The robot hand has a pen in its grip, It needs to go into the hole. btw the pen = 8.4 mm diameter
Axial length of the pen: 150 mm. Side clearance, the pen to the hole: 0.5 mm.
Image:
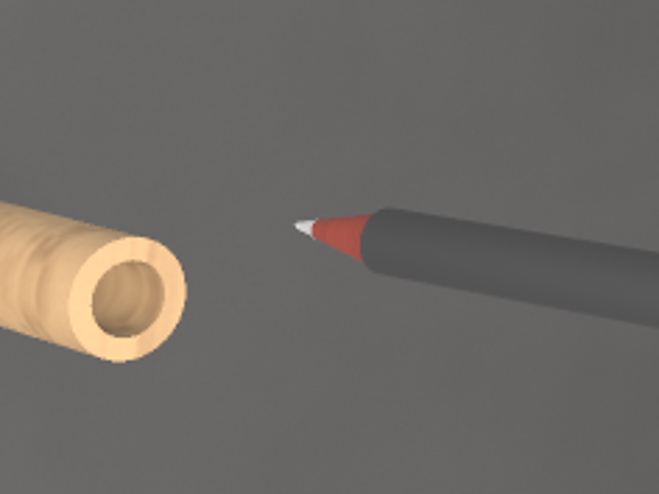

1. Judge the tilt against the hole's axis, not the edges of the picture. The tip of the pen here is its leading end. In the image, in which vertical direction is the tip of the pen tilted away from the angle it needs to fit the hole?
Down

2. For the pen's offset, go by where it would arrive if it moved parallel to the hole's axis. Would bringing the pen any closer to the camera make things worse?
No

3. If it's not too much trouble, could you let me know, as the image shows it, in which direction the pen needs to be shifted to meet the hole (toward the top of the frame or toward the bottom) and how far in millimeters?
Toward the bottom of the frame, 14 mm

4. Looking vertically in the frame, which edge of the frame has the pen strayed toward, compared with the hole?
The top edge

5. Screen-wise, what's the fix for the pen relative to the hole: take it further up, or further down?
Take it further down on the screen.
